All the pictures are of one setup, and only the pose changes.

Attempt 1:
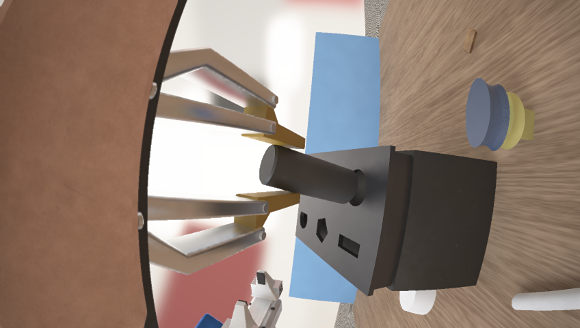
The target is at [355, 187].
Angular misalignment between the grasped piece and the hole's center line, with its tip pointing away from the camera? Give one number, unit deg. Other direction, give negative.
8

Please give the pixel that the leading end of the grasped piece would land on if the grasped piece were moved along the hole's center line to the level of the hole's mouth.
[353, 187]

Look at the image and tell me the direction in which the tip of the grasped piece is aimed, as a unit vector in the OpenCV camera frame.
[0.87, 0.27, 0.42]

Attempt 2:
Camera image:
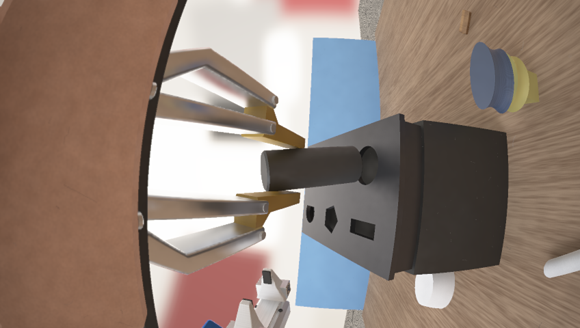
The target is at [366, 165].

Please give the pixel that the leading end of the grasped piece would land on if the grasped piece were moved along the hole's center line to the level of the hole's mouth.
[360, 164]

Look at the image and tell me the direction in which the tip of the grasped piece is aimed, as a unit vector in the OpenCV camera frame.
[0.96, -0.07, 0.28]

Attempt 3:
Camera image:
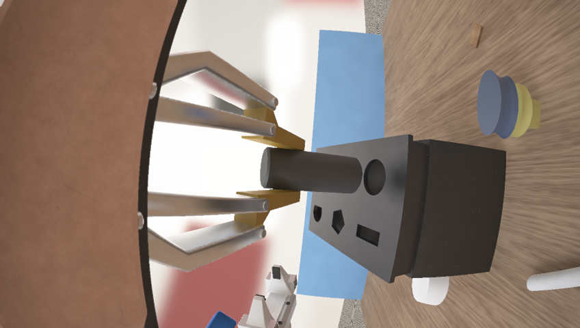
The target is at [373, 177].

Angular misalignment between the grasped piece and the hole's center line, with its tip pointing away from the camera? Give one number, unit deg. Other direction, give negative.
0

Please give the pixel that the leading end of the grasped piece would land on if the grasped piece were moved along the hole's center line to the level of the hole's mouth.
[373, 177]

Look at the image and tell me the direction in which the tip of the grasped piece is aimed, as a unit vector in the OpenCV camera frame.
[0.95, 0.10, 0.29]

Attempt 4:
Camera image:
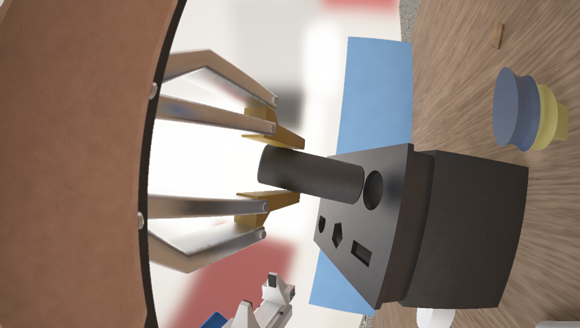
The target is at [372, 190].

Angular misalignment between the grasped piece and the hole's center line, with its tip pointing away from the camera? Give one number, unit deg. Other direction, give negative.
-10

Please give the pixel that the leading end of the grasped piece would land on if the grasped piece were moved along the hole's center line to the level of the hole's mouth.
[373, 187]

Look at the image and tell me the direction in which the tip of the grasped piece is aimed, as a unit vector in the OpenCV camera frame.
[0.97, 0.23, -0.02]

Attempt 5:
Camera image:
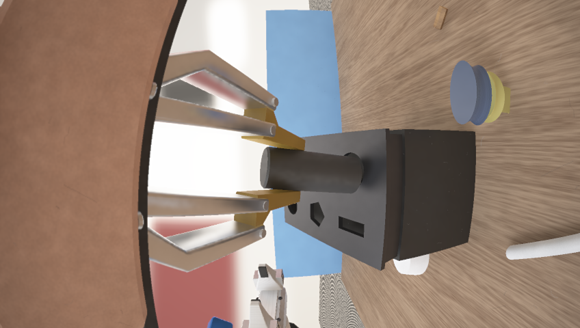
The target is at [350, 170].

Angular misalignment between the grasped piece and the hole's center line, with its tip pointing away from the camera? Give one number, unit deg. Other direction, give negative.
-10

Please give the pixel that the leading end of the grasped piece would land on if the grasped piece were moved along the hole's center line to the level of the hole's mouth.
[359, 174]

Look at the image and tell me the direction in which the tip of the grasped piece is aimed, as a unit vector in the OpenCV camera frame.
[0.95, 0.10, 0.29]

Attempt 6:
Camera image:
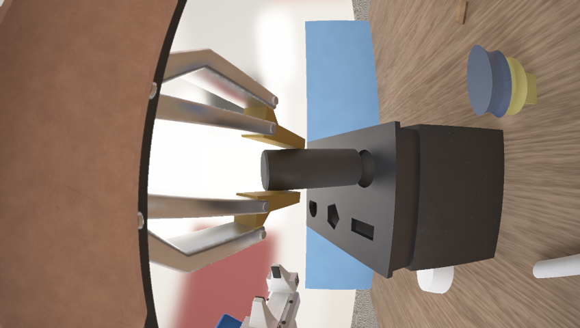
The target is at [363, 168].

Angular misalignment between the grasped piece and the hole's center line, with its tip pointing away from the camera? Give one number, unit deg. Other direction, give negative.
-1

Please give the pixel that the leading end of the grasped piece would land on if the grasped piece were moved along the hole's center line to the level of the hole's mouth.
[362, 166]

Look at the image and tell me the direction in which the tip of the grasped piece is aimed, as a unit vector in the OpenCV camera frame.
[0.96, -0.03, 0.28]

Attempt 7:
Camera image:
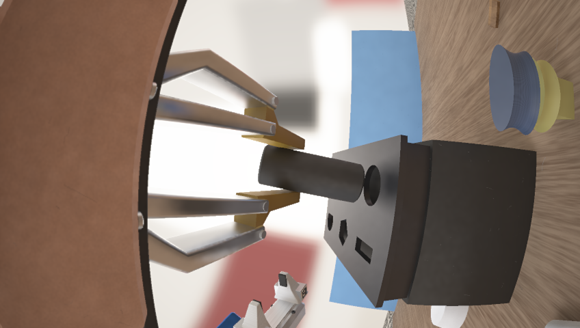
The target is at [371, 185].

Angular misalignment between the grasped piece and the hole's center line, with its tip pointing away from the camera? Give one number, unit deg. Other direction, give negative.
-3

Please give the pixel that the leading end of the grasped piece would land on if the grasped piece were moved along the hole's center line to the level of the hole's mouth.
[370, 184]

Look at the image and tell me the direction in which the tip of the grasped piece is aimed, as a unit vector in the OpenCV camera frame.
[0.98, 0.20, 0.01]

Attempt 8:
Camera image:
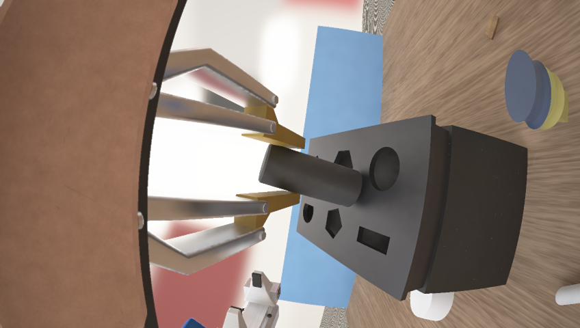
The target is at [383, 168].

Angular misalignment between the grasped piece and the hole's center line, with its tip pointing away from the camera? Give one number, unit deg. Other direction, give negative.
-10

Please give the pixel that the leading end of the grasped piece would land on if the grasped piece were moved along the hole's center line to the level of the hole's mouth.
[356, 189]

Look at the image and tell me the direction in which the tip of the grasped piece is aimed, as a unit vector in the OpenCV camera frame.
[0.94, 0.29, 0.18]
